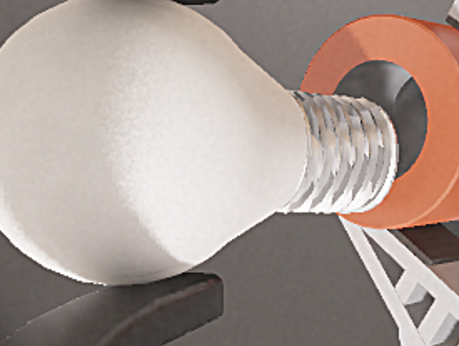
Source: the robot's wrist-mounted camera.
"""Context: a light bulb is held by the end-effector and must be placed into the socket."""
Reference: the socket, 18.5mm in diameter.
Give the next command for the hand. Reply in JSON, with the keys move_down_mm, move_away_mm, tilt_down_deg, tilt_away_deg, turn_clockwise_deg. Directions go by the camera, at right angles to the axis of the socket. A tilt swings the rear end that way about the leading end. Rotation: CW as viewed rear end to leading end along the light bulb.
{"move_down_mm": -5.1, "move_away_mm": -0.1, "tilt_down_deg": 4, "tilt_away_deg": -11, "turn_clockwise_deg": 0}
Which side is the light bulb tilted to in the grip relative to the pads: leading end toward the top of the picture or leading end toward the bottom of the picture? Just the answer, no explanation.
down
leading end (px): (361, 156)
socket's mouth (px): (375, 121)
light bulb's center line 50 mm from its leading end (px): (20, 130)
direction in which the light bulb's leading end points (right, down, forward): [0.73, 0.07, 0.68]
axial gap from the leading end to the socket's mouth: 0.0035 m
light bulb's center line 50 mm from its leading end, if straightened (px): (65, 164)
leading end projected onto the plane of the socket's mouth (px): (375, 156)
